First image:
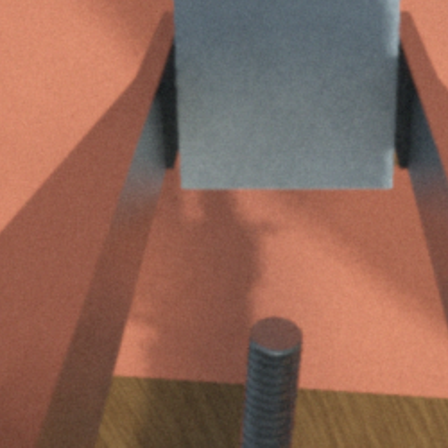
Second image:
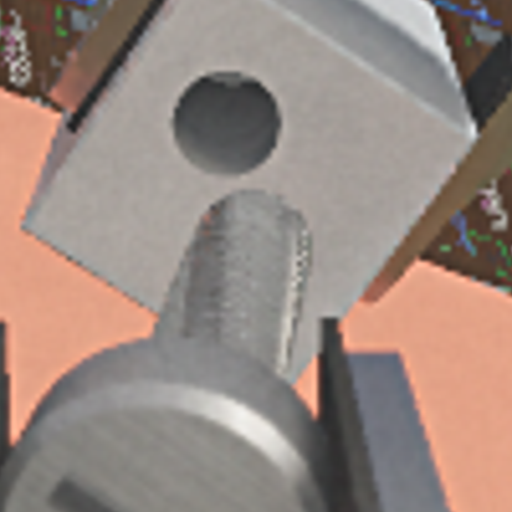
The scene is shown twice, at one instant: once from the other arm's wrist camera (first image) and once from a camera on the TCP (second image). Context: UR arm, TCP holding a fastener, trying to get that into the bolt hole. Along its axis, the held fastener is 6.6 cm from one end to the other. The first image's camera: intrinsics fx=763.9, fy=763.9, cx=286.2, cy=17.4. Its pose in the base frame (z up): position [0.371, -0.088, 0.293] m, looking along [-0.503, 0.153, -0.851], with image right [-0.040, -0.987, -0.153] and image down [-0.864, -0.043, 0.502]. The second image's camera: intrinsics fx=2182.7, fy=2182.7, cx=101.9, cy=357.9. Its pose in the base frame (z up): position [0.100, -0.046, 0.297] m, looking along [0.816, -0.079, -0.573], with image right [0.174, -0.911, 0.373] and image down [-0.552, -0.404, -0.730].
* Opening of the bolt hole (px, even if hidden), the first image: (256, 155)
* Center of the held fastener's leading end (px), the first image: (276, 332)
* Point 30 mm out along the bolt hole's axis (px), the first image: (258, 309)
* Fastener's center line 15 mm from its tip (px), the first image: (269, 401)
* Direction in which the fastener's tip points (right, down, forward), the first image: [0.09, -0.96, -0.27]
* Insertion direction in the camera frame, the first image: [0.00, -0.96, -0.27]
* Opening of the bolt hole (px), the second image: (226, 124)
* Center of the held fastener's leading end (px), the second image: (253, 245)
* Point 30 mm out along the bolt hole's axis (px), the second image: (219, 212)
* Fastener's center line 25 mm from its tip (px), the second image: (225, 333)
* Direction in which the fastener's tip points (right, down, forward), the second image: [0.15, -0.30, 0.94]
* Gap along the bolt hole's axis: 35 mm
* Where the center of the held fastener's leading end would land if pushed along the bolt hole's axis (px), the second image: (256, 138)
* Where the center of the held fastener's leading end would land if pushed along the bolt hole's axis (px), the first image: (275, 156)

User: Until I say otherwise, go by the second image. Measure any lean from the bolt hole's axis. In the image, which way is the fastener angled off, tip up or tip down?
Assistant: Tip down

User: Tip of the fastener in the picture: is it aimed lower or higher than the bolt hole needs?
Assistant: lower

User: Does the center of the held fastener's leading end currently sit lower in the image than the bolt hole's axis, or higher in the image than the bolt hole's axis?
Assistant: Lower

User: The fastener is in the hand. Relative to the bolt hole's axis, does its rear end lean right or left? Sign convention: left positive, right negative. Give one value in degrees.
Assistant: 4

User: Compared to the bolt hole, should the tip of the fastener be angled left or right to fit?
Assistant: Left.

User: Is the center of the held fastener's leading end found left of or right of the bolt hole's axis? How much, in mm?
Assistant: 3 mm right

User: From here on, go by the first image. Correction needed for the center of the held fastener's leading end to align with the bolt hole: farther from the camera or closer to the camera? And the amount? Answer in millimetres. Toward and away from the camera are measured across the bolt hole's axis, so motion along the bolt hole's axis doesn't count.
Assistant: 1 mm farther
